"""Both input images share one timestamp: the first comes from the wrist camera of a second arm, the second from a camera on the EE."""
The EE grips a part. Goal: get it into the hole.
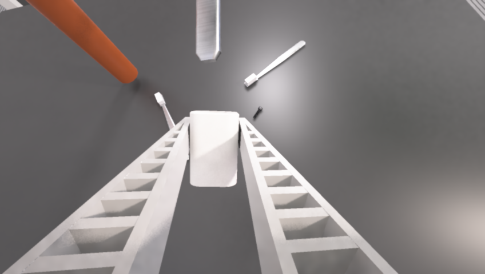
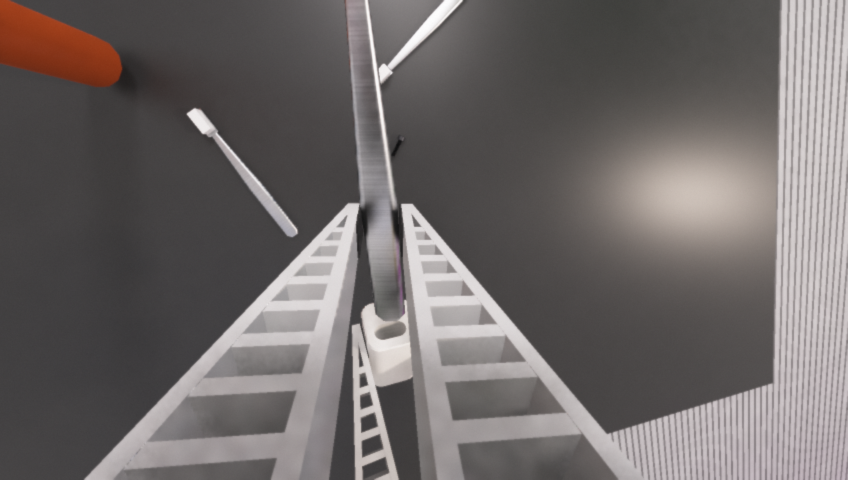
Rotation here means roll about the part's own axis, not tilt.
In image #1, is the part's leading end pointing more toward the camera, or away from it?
Toward
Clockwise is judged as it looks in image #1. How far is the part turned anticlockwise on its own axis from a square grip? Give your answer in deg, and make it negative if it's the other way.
8
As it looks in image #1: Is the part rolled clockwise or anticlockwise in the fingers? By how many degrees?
Anticlockwise, 8°
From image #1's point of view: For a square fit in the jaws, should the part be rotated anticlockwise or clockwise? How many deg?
Clockwise, 8°
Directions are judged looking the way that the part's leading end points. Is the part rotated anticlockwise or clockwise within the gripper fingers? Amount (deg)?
Clockwise, 8°
